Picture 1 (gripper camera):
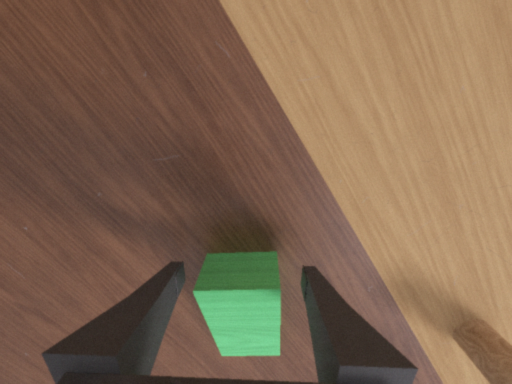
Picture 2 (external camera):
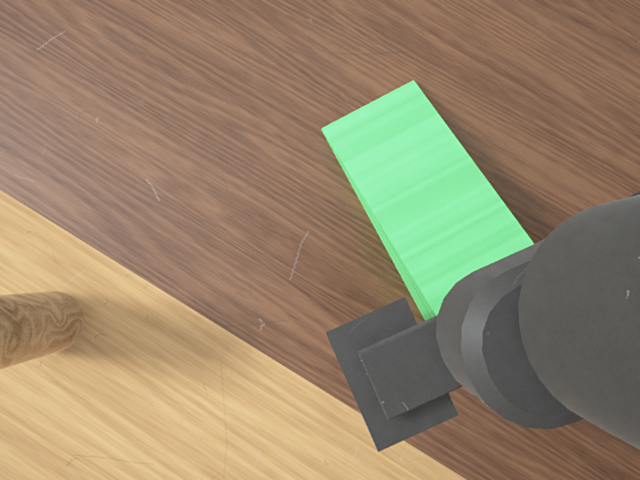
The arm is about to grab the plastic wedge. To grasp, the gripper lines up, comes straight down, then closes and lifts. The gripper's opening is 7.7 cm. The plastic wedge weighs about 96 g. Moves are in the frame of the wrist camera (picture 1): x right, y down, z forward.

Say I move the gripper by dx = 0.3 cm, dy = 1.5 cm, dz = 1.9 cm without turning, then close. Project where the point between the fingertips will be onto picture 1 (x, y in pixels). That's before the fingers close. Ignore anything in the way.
(248, 283)

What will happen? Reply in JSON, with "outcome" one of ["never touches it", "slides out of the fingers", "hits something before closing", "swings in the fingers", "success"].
{"outcome": "success"}

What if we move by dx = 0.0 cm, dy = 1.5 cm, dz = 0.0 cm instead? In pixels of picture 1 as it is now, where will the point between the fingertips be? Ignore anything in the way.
(242, 296)

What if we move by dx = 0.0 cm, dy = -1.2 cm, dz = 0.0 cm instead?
(242, 255)

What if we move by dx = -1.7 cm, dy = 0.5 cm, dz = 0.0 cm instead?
(216, 280)

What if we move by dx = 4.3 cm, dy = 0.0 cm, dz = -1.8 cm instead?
(314, 283)
